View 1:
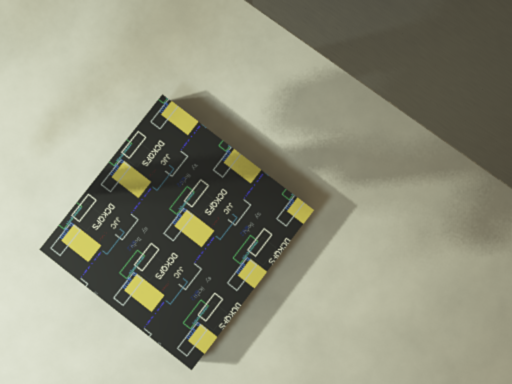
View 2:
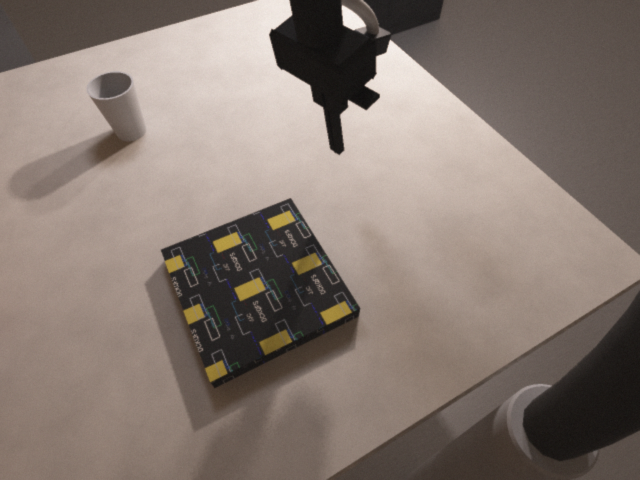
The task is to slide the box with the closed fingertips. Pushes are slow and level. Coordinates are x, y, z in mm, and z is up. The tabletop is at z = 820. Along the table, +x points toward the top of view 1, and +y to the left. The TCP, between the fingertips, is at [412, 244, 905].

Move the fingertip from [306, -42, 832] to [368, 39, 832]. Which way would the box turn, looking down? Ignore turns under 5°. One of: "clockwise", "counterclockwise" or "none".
none
